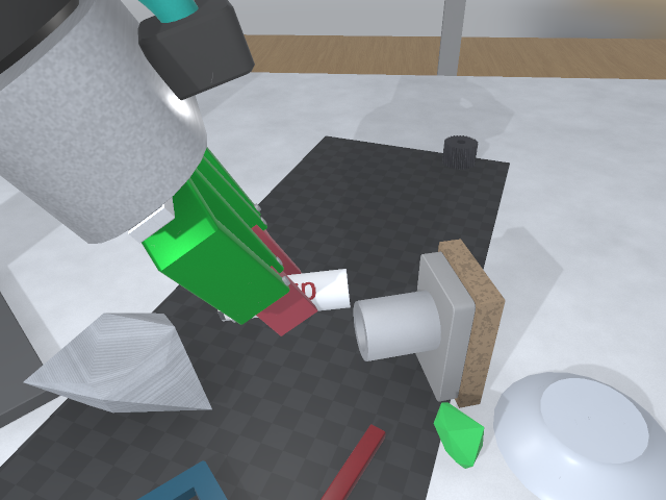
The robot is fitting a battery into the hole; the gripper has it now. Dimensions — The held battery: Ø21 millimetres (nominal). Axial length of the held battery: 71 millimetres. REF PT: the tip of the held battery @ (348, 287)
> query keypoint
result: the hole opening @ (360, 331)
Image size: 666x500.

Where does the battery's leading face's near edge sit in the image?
(348, 286)

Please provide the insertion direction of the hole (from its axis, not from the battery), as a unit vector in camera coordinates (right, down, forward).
[0.98, -0.13, 0.16]

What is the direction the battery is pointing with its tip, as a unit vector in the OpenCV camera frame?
[0.99, -0.11, -0.04]

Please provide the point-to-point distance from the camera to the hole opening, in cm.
27.4 cm

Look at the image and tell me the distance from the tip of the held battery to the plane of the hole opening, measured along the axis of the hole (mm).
2 mm

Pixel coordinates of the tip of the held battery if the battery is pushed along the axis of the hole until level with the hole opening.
(352, 287)

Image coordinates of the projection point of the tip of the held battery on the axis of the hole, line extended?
(356, 331)

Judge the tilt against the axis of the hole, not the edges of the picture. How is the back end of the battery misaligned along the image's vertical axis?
Tilted up

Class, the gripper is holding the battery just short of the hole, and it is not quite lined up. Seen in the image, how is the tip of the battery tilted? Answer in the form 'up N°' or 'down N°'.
down 3°

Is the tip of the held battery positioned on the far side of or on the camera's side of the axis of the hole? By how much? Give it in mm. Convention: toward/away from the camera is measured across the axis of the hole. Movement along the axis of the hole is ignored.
Can't tell exactly from this view: probably between 0 mm and 12 mm to the far side. A closer look or another angle would help.

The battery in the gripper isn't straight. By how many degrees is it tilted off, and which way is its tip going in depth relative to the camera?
11°, tip toward the camera
